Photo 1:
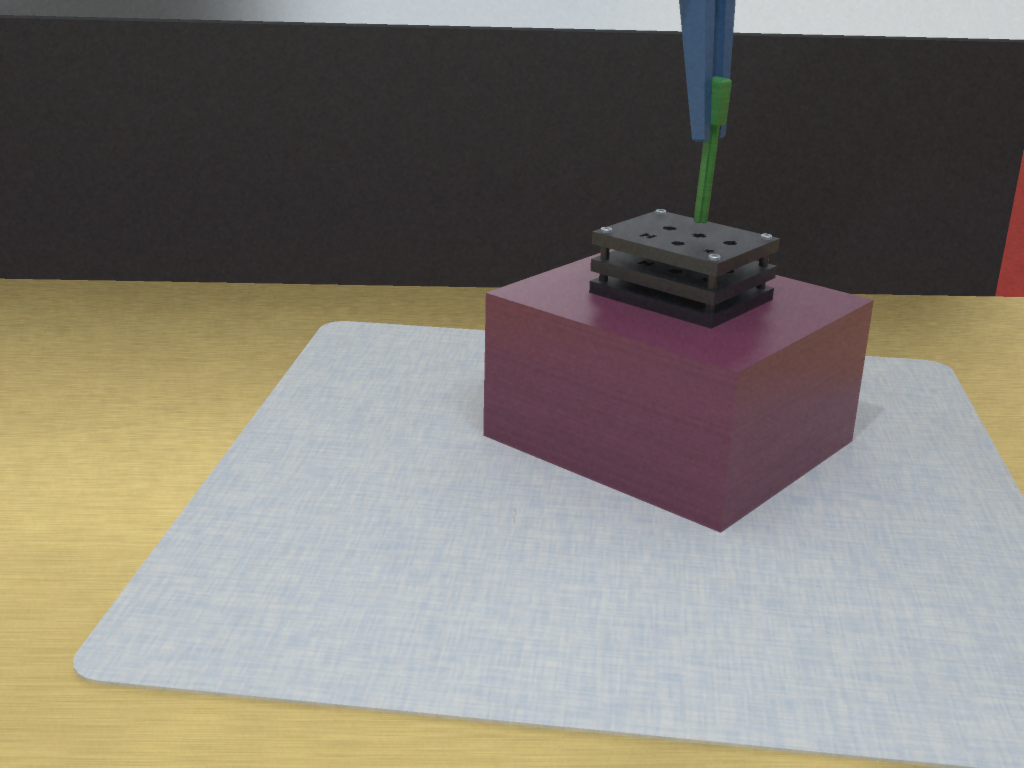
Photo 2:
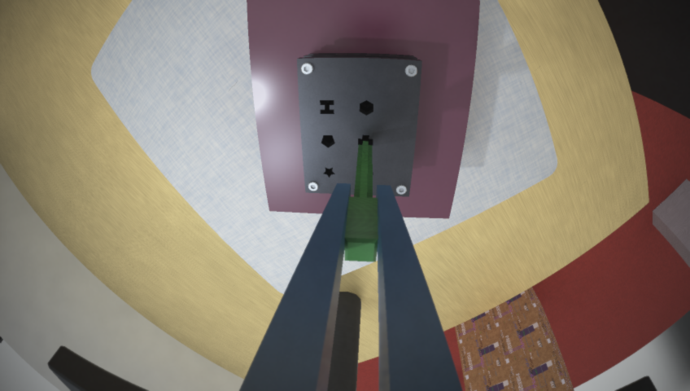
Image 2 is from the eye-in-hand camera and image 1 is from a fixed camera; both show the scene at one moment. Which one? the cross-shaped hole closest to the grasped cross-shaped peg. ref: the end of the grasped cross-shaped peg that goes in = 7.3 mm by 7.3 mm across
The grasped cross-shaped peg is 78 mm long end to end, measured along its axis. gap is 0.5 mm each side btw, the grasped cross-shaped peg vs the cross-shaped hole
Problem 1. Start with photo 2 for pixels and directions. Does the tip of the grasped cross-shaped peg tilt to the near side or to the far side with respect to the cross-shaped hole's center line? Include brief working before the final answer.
If it were straight, the grasped cross-shaped peg would be seen about 22° from end-on
It's seen about 24° from end-on
Its rear end leans 24 - 22 = 2° to the far side, so its tip points to the near side
Answer: Near side

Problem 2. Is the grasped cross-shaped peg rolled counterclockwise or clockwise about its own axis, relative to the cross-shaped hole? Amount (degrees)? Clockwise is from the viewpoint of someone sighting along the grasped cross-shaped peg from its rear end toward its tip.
1° clockwise
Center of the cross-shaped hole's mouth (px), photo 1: (699, 235)
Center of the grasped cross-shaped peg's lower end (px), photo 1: (700, 221)
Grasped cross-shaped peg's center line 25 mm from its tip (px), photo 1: (706, 177)
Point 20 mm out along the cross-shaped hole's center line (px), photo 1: (702, 200)
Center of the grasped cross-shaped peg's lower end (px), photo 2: (365, 147)
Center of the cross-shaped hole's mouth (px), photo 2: (365, 142)
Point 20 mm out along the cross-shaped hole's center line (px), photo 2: (364, 156)
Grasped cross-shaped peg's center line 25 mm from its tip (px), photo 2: (364, 169)
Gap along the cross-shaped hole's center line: 7.8 mm
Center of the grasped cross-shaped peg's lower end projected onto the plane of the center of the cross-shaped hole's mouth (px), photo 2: (365, 141)
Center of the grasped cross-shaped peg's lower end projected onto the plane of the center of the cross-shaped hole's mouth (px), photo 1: (699, 235)
